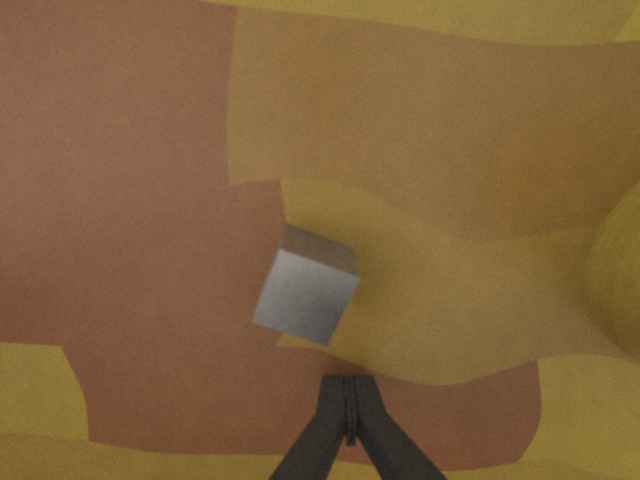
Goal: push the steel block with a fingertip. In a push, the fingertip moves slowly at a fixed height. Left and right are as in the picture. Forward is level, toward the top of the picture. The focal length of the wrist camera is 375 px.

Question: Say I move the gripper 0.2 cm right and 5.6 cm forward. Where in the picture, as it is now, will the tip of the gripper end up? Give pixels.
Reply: (358, 232)

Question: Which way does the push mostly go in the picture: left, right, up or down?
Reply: up

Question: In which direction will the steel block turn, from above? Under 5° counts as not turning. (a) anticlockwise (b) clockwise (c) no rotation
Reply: a
